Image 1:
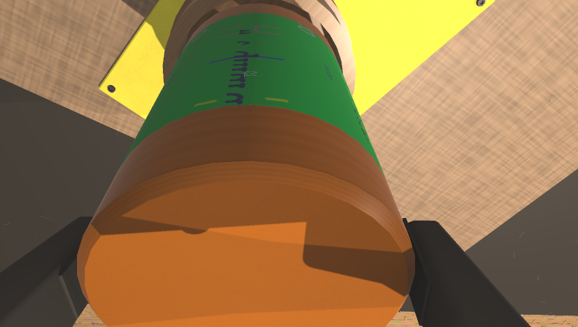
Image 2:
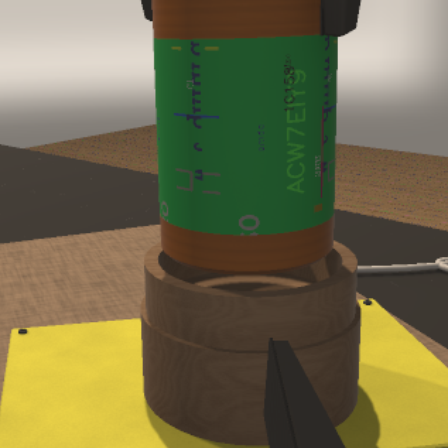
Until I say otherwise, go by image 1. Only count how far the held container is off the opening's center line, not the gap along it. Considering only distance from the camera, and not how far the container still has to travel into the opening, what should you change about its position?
Move it farther from the camera
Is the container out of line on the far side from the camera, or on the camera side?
On the camera side, 1.8 mm.
